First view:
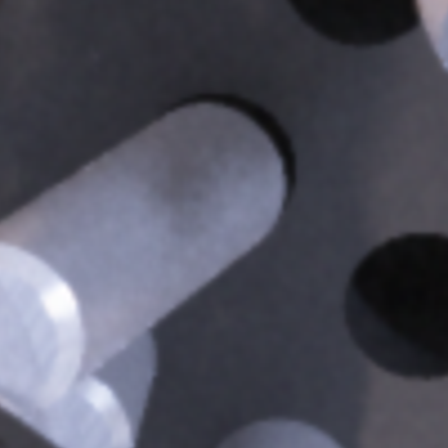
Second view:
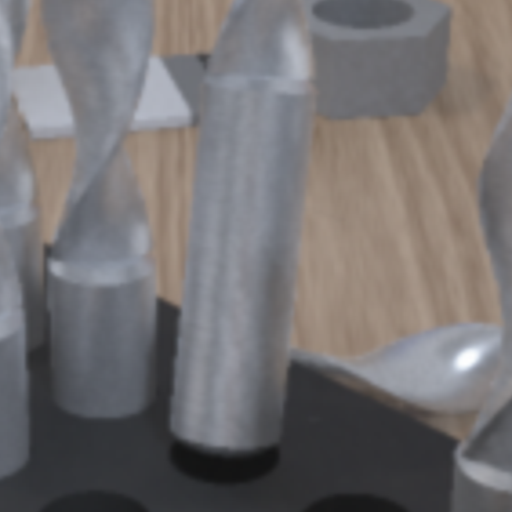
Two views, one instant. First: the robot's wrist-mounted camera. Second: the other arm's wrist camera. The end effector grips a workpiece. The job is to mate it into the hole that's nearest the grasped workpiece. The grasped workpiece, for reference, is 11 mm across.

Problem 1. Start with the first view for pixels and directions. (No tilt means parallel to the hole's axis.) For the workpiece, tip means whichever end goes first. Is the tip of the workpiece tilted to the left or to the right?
The tip is tilted to the right.
